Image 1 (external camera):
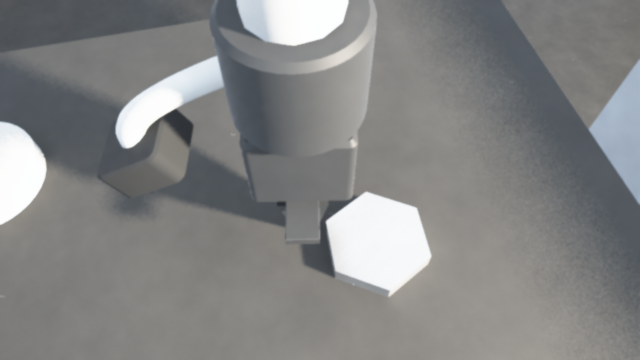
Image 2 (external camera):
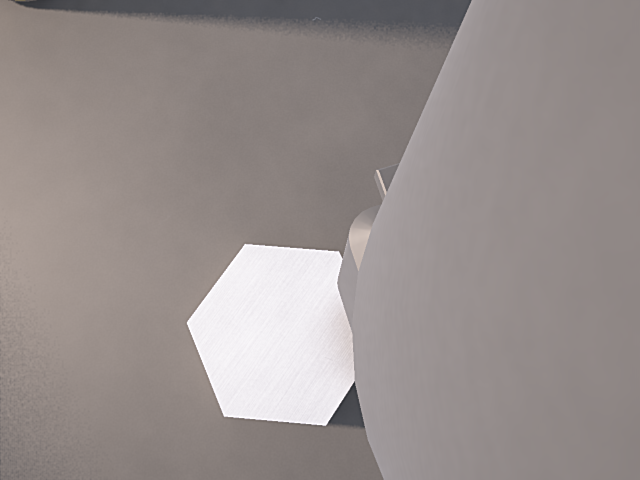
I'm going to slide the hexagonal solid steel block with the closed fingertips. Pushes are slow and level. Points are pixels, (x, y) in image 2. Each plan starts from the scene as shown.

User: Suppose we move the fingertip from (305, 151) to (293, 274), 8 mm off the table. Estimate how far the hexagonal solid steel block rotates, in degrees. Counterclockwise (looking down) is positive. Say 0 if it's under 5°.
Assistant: 0

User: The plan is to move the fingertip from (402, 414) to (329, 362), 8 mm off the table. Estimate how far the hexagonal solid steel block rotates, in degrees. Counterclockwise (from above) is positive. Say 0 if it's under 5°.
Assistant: 0

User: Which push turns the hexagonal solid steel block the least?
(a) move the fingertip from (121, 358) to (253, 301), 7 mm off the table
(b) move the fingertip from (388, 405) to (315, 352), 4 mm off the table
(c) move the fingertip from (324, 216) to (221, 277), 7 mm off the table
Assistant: (b)

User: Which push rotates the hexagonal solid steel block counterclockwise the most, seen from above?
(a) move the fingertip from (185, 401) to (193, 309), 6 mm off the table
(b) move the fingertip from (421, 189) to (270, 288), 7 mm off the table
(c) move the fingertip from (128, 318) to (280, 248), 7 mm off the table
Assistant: (b)
